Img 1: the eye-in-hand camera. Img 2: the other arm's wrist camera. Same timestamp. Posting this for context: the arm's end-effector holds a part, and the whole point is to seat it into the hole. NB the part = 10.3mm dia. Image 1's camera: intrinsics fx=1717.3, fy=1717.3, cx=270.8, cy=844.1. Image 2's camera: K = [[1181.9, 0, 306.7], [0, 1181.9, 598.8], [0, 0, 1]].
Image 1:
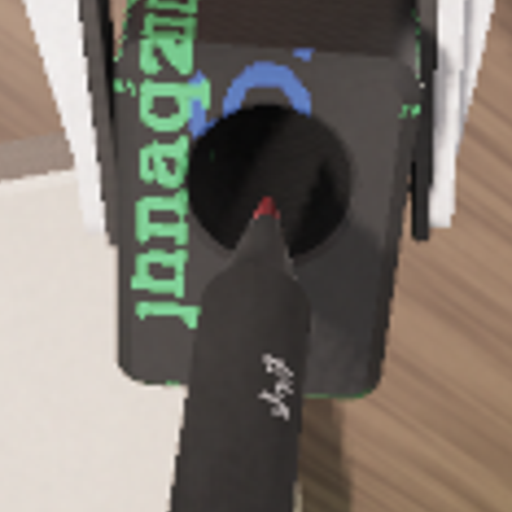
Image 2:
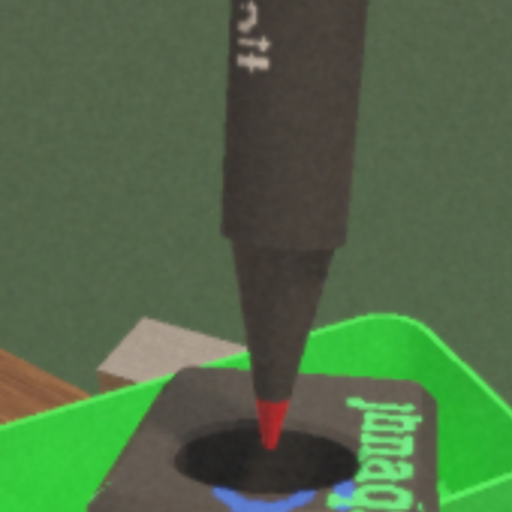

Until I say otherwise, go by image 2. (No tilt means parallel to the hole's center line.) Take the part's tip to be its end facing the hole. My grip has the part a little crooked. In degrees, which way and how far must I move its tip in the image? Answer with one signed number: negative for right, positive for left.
-2°

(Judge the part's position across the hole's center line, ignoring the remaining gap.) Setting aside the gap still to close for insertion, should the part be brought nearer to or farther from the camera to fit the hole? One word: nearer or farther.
nearer
